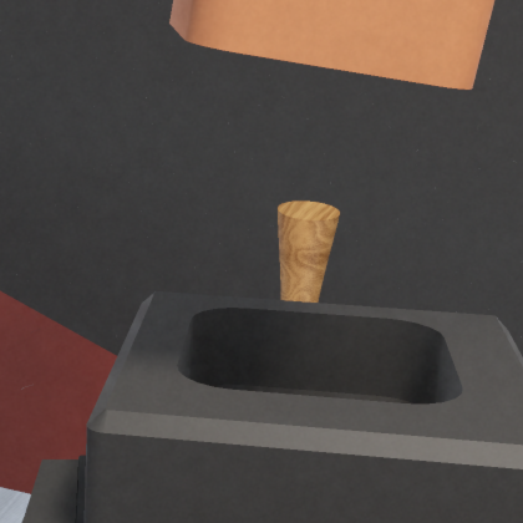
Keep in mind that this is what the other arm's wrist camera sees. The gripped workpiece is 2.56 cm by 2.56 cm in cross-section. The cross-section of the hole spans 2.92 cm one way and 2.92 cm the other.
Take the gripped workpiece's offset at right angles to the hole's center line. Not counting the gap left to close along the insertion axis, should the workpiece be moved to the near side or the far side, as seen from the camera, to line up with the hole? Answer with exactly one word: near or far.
far
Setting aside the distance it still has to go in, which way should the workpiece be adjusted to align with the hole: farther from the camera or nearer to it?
Farther
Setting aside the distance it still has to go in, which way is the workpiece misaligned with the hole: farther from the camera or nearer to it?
Nearer
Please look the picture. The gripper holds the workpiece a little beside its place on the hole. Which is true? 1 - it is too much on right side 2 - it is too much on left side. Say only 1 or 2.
2
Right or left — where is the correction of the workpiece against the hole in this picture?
Right
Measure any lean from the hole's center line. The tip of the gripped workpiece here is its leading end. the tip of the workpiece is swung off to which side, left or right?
left
